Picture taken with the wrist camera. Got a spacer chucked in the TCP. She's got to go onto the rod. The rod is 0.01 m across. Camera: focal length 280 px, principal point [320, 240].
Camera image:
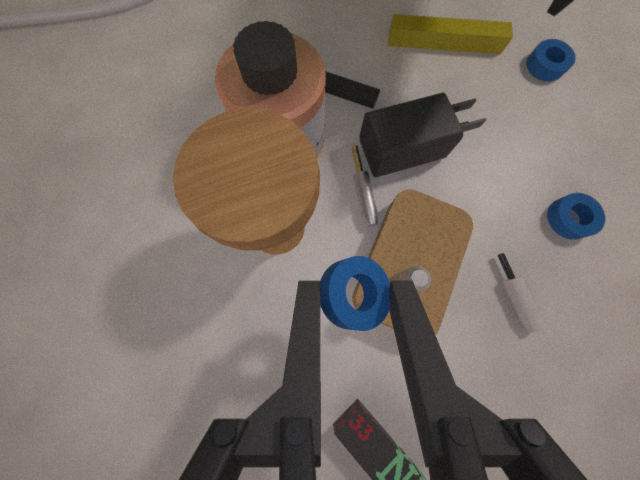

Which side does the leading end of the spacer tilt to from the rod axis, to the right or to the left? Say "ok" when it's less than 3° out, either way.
left
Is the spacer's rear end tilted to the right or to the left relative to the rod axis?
right
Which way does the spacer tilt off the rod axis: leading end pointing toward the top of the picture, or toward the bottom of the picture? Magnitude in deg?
1° down
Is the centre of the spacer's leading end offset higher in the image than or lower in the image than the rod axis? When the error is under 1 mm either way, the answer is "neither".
lower
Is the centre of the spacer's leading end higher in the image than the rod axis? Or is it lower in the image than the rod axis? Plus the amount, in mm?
6 mm lower
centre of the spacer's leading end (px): [349, 293]
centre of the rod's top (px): [419, 278]
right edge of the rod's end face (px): [428, 278]
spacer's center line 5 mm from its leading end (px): [356, 292]
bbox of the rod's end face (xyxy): [411, 269, 428, 286]
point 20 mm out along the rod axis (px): [441, 272]
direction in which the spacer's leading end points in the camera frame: [-0.42, 0.23, 0.88]
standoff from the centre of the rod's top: 8 mm
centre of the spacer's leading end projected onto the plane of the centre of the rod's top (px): [347, 294]
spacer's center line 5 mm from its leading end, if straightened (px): [350, 293]
